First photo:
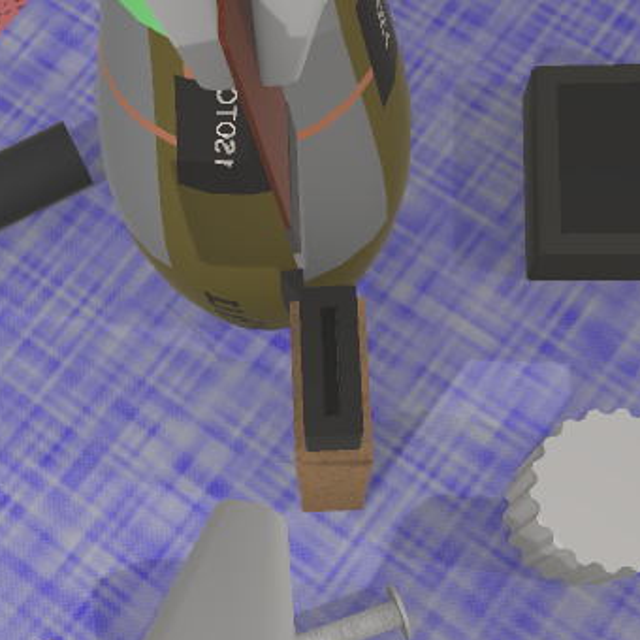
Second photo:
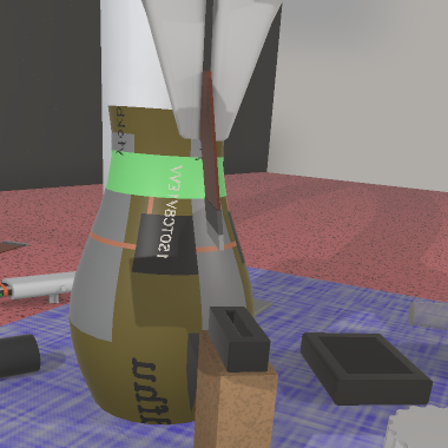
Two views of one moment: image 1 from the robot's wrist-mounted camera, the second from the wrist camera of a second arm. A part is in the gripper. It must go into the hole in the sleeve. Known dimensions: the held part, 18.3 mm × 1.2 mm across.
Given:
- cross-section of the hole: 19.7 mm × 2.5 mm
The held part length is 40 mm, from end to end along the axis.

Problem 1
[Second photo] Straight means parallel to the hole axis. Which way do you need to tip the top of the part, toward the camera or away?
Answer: away
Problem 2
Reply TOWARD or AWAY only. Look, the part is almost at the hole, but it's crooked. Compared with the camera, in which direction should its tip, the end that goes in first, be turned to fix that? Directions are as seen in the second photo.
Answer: TOWARD
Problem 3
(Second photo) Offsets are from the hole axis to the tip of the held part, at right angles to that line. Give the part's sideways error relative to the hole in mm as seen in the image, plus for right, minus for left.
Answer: -7.4 mm
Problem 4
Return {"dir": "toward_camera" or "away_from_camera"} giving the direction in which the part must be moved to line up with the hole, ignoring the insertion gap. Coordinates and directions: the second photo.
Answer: {"dir": "toward_camera"}
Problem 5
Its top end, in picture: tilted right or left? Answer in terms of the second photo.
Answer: left
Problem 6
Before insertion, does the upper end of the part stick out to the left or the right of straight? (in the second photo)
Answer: left
